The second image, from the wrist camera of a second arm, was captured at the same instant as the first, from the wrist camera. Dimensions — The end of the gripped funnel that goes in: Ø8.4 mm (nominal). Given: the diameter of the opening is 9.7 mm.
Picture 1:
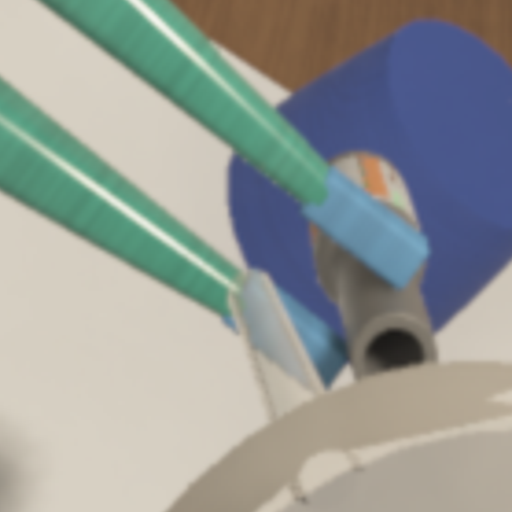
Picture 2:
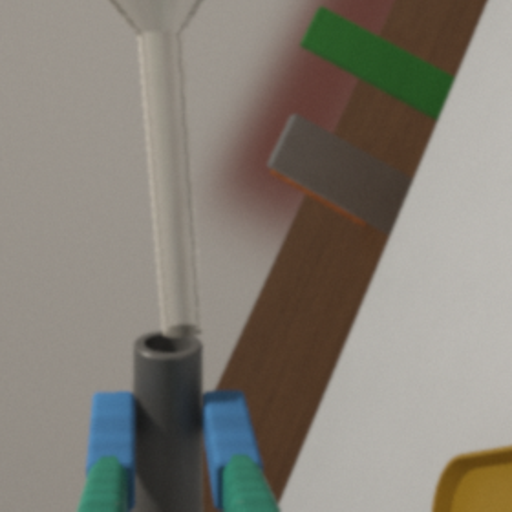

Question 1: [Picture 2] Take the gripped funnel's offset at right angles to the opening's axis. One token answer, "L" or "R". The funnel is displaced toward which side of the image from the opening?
R
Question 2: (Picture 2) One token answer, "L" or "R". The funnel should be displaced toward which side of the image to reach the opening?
L
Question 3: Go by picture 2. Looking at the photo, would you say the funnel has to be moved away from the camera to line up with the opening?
Yes
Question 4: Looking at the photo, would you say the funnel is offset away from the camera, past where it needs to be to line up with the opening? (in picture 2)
No
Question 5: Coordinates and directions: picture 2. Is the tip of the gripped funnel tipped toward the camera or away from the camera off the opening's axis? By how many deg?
Toward, 9°
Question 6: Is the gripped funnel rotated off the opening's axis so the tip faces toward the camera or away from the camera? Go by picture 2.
Toward
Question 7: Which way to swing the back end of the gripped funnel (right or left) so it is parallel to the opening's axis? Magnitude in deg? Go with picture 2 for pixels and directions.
Right, 5°
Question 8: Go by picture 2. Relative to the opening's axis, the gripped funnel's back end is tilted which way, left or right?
Left
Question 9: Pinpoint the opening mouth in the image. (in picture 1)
x=394, y=358
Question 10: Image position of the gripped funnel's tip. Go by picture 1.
x=250, y=292
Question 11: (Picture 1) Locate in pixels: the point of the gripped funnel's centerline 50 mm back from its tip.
x=327, y=481
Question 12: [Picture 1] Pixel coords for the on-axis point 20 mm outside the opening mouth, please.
x=409, y=421
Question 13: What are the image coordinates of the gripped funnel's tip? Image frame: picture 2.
x=183, y=332
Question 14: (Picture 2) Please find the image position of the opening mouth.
x=168, y=343
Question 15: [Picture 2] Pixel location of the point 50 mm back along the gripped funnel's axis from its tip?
x=160, y=33
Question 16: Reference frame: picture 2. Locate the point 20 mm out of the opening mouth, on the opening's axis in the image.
x=168, y=238
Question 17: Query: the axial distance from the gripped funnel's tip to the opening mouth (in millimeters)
12 mm
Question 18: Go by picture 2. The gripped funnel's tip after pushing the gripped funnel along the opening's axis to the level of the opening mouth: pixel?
x=183, y=410
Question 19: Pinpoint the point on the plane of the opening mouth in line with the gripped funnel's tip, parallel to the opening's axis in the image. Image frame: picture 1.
x=249, y=261
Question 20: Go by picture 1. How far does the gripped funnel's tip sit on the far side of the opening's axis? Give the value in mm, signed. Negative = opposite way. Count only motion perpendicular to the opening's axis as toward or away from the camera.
-19
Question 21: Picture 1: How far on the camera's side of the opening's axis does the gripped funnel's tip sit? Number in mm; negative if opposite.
19
